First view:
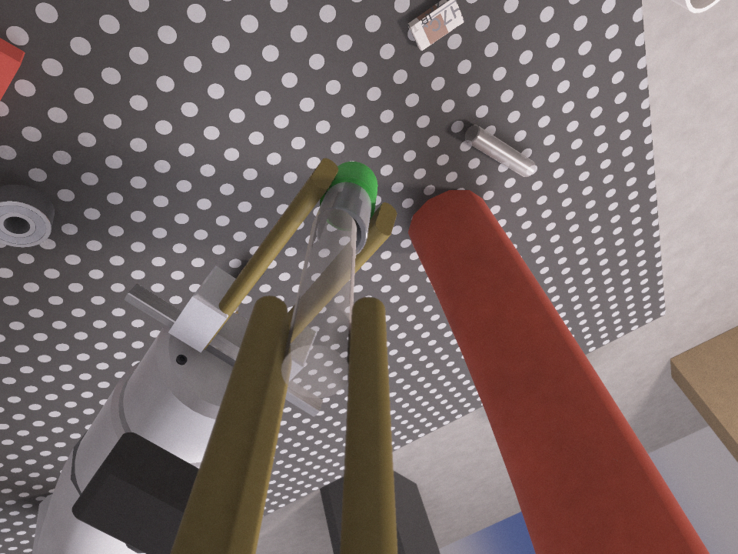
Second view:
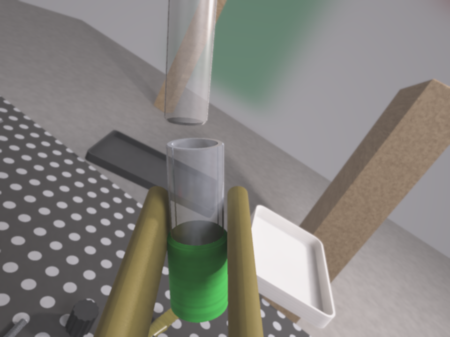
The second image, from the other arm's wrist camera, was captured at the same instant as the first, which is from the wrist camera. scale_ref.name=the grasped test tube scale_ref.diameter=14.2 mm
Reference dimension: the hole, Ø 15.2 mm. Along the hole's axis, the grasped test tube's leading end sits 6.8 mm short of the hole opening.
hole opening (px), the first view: x=338, y=234
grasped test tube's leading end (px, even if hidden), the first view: x=334, y=227
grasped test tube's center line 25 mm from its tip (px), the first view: x=329, y=266
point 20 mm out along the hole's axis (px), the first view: x=332, y=257
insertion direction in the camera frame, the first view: [0.05, -0.42, 0.91]
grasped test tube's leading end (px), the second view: x=185, y=121
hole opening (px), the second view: x=195, y=143
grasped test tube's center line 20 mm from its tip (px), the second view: x=189, y=58
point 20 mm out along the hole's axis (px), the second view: x=193, y=80
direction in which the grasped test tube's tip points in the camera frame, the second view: [-0.10, 0.94, 0.33]
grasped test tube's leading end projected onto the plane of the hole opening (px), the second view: x=186, y=141
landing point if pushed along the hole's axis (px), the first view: x=336, y=221

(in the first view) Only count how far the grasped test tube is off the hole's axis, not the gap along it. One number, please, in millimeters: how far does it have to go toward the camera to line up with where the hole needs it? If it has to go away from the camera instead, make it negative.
-4.2 mm

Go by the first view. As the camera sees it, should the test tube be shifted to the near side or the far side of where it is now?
the far side

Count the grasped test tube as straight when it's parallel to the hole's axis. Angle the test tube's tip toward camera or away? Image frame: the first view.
away

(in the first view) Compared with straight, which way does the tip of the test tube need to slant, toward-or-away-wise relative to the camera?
Away from the camera

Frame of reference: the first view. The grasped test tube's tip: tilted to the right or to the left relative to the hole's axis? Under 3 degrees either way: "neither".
left

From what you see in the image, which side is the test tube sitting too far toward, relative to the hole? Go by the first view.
The left

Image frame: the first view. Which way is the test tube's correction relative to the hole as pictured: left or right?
Right

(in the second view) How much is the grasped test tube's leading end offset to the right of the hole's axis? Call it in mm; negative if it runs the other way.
-2.9

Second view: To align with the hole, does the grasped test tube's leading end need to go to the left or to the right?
right
